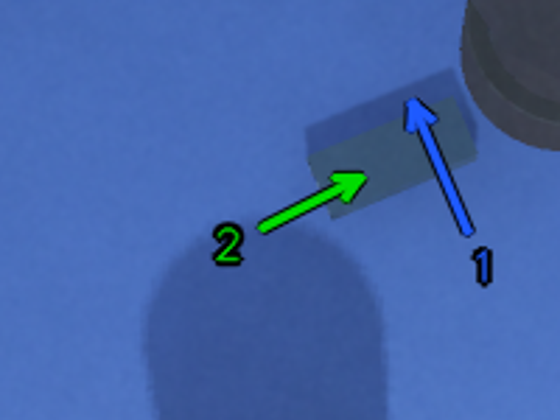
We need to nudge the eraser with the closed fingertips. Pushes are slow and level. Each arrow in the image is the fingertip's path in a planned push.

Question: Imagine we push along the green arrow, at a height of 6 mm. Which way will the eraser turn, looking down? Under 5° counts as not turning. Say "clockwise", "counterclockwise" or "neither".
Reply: neither
